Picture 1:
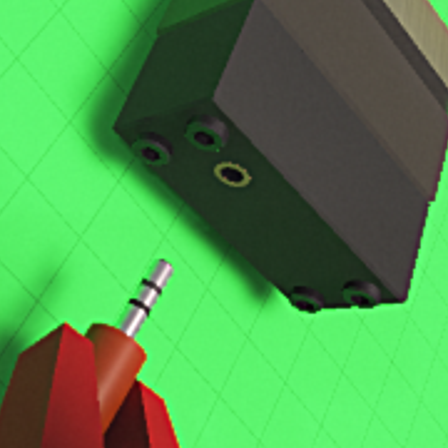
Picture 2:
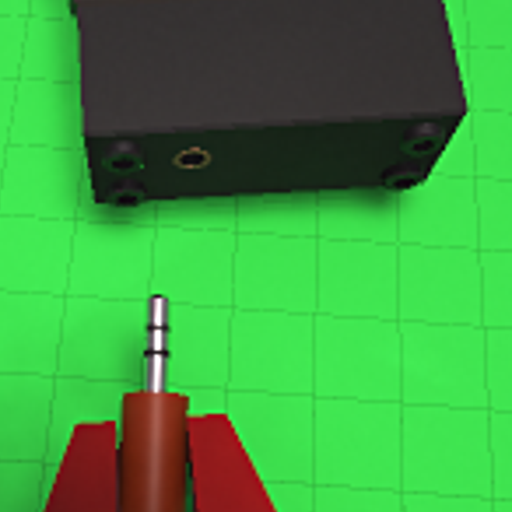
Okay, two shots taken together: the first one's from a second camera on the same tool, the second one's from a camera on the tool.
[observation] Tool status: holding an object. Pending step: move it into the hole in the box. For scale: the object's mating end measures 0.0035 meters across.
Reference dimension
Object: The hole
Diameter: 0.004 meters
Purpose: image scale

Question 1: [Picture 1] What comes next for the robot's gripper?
Tilt the object's back end 8° right, pivoting on its tip. Move the object 4.4 mm right and 5.2 mm farther from the camera. Then slide it straight in.
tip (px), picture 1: x=165, y=264
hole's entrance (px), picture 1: x=232, y=174
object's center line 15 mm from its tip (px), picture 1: x=114, y=348
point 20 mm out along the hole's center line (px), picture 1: x=192, y=277
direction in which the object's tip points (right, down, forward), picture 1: [0.49, -0.74, 0.47]
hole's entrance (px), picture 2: x=192, y=159
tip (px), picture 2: x=158, y=297
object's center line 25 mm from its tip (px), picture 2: x=152, y=478
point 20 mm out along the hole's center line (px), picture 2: x=203, y=281
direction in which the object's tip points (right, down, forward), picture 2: [0.03, -0.96, 0.28]
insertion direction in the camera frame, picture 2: [-0.07, -0.93, 0.37]
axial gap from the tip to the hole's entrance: 22.4 mm
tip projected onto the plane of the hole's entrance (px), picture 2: x=148, y=157
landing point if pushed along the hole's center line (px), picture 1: x=213, y=147
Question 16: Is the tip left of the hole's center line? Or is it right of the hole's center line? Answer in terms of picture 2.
left
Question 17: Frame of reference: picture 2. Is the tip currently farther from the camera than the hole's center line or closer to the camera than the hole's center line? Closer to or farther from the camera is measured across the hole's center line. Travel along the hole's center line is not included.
closer
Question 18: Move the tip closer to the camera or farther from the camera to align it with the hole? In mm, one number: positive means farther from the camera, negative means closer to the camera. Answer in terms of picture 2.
1.7
